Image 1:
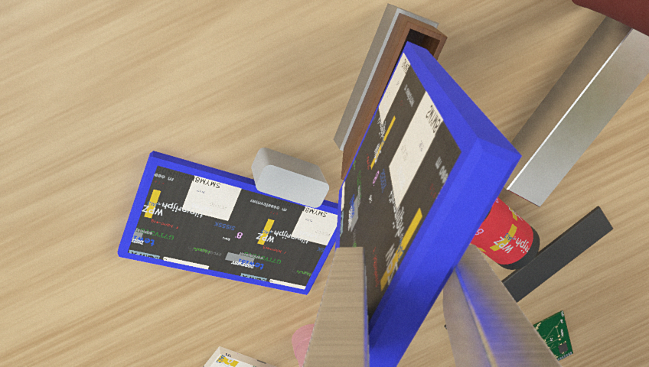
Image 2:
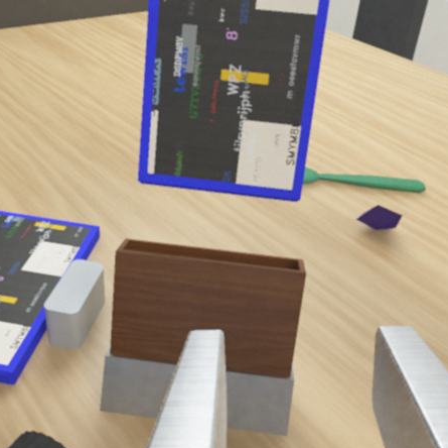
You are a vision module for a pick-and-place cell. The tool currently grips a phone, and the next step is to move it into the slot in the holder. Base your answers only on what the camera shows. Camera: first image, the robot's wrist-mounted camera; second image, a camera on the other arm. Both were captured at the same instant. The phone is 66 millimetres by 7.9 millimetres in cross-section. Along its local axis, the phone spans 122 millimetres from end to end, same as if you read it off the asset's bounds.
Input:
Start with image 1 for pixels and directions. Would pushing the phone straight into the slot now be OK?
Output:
No. Shift the phone 5.9 mm to the right. Then slide it straight in.
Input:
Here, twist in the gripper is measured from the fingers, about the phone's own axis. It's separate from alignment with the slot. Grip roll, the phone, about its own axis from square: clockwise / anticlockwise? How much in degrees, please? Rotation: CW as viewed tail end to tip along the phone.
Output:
25 degrees clockwise
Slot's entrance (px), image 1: (391, 112)
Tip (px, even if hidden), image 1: (380, 123)
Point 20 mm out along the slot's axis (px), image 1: (394, 124)
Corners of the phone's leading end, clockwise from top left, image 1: (408, 45), (421, 50), (354, 192), (343, 187)
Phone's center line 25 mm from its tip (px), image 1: (383, 142)
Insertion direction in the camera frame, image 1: [0.06, -0.38, 0.92]
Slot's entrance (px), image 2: (211, 254)
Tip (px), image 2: (218, 191)
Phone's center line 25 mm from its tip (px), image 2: (225, 129)
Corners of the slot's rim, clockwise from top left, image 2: (129, 240), (298, 260), (300, 270), (122, 249)
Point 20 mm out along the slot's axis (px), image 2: (216, 207)
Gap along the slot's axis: 25.2 mm
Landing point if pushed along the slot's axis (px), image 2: (212, 250)
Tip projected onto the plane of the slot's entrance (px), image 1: (378, 107)
